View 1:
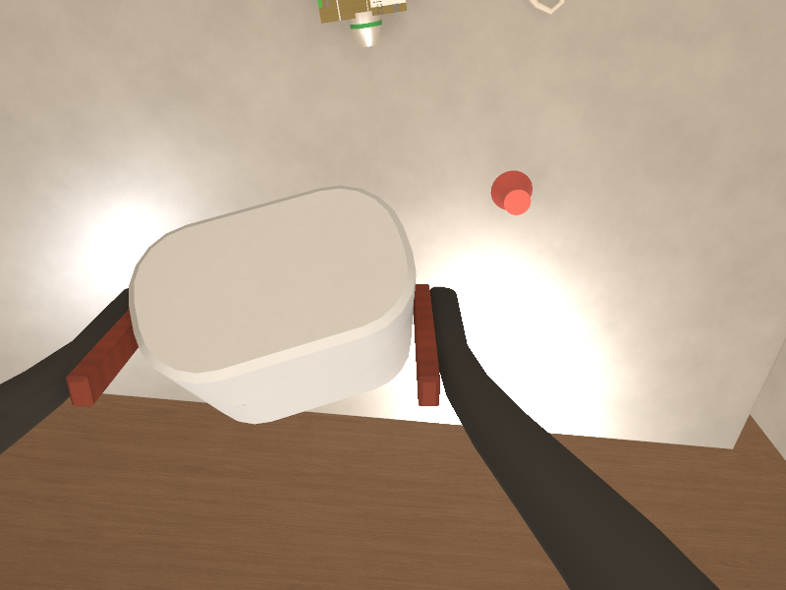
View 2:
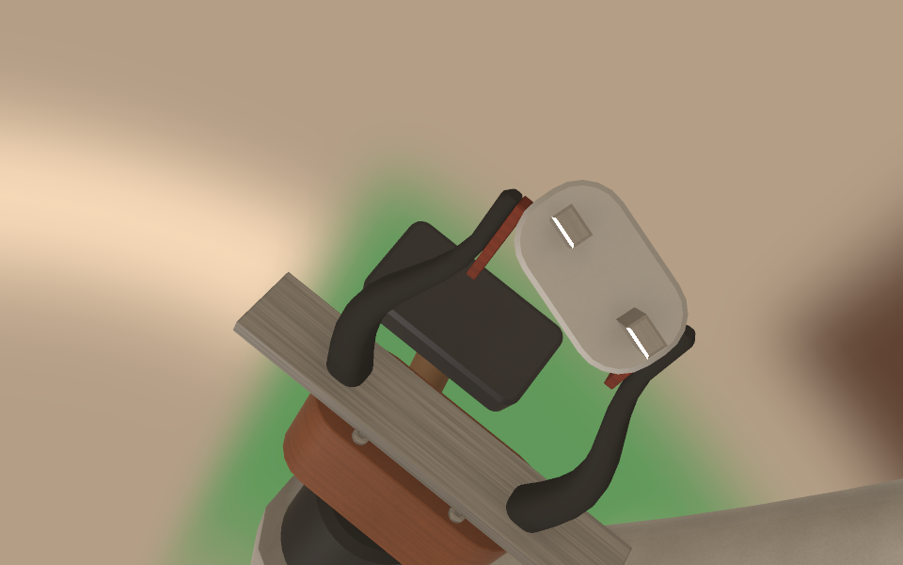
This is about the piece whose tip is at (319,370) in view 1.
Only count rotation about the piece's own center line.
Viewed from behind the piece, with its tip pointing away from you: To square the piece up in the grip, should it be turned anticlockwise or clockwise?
clockwise

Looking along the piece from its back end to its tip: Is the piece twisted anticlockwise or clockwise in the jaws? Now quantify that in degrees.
anticlockwise, 18°

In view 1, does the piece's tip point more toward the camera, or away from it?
away

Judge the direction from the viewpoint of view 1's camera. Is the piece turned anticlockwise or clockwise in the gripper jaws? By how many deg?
anticlockwise, 18°
